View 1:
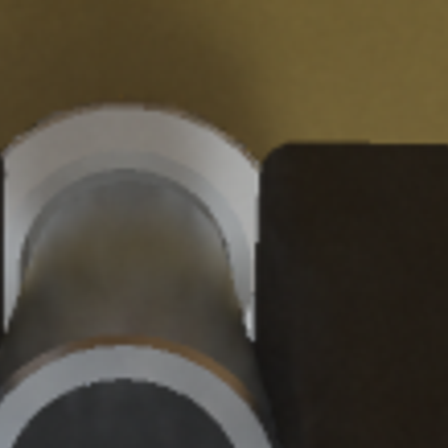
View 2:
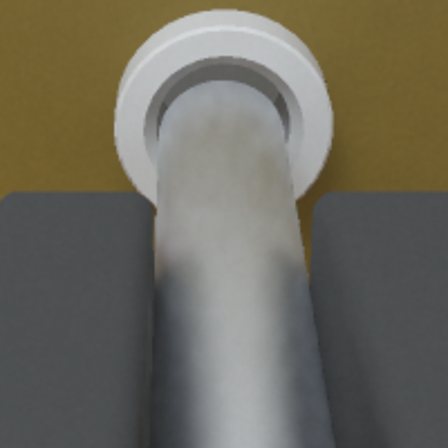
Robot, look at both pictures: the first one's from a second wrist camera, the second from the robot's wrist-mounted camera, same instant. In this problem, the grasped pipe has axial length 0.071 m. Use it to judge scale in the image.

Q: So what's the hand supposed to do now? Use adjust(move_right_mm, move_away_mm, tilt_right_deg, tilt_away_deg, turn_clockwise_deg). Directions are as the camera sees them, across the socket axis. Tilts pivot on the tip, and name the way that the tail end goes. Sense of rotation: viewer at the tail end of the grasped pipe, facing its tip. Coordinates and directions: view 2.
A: adjust(0.3, 0.0, 0, 0, 0)
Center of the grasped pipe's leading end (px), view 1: (129, 281)
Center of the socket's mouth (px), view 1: (124, 278)
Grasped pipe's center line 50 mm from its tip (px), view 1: (125, 409)
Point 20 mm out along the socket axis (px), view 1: (123, 318)
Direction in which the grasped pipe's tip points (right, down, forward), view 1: [0.02, -0.15, 0.99]
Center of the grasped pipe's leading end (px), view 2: (221, 139)
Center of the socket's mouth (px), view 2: (223, 132)
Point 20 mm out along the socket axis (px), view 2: (229, 213)
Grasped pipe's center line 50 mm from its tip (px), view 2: (238, 393)
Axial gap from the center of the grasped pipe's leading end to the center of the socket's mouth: 0.18 cm
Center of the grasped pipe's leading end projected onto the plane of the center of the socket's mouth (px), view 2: (221, 132)
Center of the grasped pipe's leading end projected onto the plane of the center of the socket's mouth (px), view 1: (129, 277)
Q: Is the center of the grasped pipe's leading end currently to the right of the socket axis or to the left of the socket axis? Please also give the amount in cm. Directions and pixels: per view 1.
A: Right, 0.03 cm
